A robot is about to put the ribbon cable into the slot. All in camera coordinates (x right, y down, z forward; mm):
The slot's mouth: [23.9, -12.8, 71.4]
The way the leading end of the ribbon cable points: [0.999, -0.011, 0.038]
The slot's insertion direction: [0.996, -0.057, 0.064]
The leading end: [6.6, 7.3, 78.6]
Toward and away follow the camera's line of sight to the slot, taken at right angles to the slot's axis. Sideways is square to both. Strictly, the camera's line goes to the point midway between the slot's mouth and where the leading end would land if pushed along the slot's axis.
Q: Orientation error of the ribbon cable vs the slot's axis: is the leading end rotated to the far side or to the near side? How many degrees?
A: Near side, 2°

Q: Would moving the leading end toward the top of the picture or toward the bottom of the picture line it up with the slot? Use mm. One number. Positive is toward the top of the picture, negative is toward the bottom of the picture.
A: 19.4

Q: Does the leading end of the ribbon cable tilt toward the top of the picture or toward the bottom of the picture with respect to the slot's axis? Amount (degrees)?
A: Down, 3°

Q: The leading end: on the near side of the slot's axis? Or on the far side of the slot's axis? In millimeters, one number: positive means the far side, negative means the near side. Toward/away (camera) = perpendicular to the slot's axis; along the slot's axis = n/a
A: 7.8
